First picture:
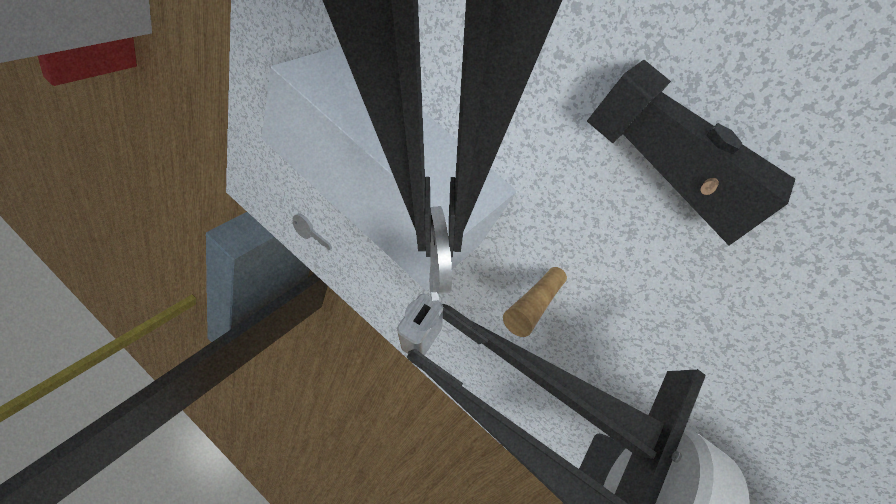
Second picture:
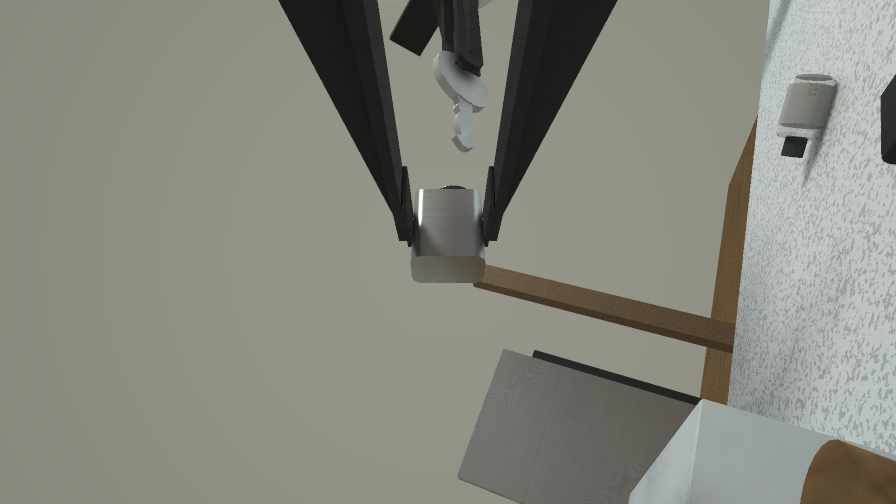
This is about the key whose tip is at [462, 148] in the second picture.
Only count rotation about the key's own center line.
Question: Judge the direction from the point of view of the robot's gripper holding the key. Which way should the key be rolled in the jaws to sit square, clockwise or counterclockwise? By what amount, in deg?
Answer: clockwise, 9°
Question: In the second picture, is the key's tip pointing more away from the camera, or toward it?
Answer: toward
